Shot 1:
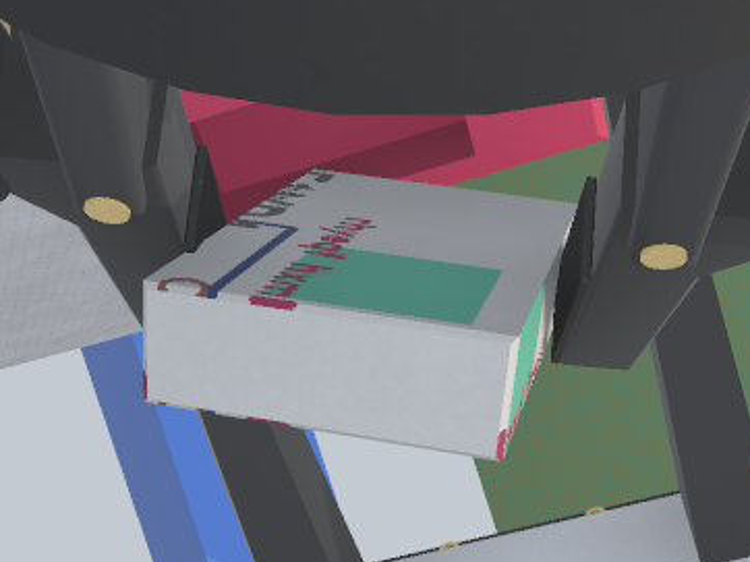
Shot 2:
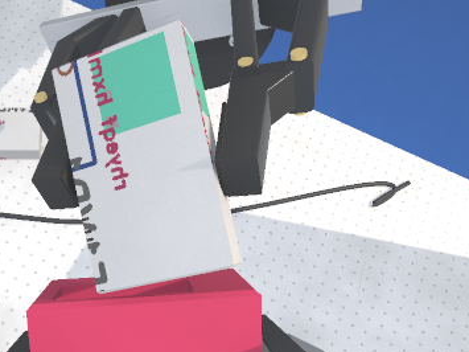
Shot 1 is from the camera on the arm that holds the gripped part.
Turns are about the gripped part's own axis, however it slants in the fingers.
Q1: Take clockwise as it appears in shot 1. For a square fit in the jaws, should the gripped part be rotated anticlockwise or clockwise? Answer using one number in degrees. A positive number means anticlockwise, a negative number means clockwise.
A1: 0.7
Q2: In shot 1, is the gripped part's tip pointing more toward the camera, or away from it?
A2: Away
